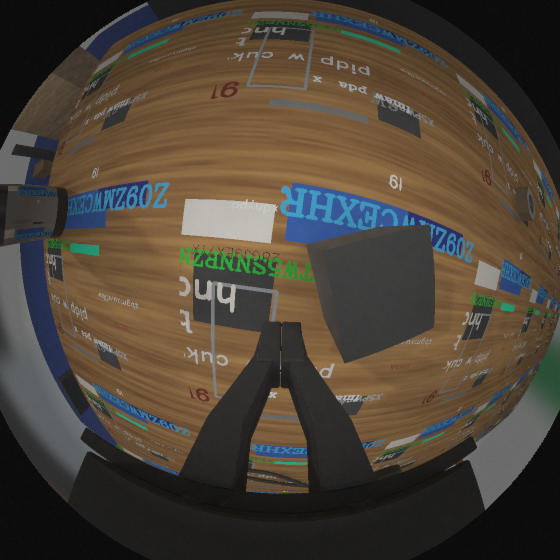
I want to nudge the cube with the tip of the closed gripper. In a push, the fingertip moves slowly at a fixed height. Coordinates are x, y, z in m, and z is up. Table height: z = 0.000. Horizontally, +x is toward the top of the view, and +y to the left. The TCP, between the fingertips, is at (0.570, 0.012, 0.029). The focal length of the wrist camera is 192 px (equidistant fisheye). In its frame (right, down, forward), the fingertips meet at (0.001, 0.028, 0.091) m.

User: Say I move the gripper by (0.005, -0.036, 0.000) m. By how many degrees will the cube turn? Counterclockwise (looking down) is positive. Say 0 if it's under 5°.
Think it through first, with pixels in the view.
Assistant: The push goes from (281, 336) to (353, 326).
In the view, it goes mostly right.
The center of mass is at (368, 282). Projected to the push's height, it's at (372, 284).
The push's line passes below the center of mass.
Pushing right, below the center of mass, turns it counterclockwise.
Answer: 27
